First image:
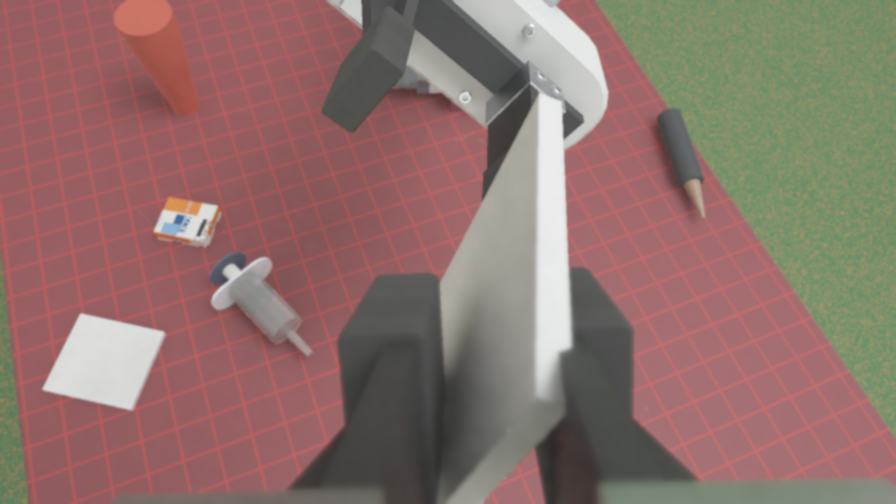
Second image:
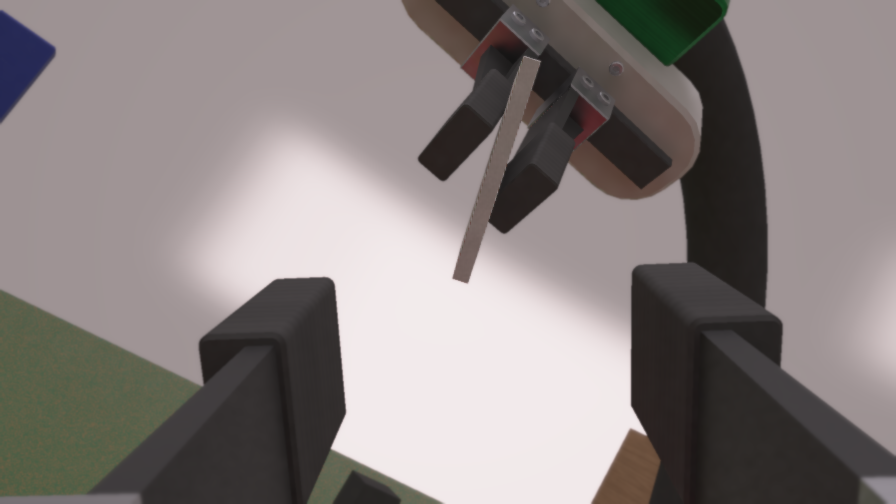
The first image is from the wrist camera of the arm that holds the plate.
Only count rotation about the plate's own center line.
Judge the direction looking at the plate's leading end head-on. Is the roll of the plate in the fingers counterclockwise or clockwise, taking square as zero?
Counterclockwise

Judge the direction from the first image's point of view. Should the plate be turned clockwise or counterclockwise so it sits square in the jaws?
Counterclockwise

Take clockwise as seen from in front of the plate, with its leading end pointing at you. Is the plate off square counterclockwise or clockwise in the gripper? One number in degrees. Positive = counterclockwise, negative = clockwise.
23.4

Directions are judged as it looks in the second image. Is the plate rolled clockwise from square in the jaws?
No
